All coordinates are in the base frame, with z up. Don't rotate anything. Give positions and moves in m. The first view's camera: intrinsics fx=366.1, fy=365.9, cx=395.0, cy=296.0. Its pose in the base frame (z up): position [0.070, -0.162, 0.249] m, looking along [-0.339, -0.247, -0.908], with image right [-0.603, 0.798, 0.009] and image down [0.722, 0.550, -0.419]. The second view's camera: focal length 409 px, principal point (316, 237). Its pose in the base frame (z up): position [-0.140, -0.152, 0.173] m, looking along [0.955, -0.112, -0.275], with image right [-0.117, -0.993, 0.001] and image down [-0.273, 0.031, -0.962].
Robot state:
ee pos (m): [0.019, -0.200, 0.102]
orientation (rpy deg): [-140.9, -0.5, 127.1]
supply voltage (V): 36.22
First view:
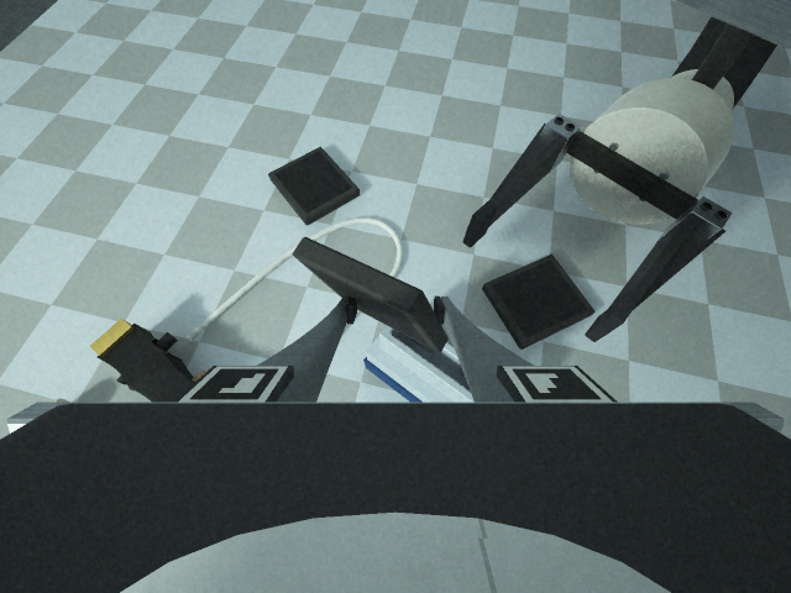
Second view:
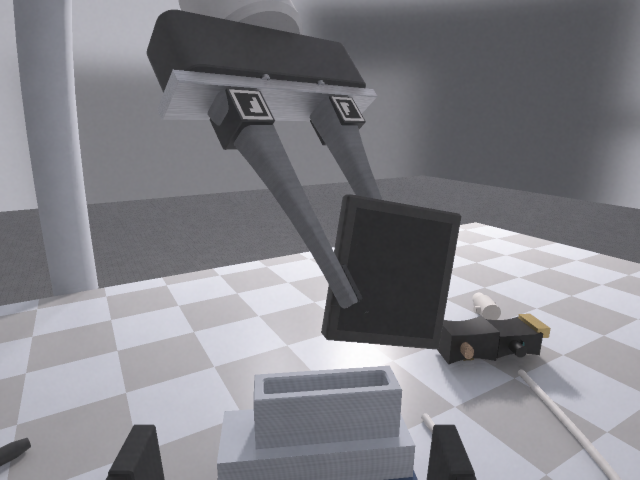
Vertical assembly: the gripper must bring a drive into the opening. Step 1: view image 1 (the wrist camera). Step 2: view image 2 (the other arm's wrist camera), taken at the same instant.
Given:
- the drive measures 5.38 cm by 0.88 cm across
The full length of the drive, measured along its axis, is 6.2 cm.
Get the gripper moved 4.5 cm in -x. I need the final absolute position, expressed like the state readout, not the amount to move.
[-0.026, -0.200, 0.102]
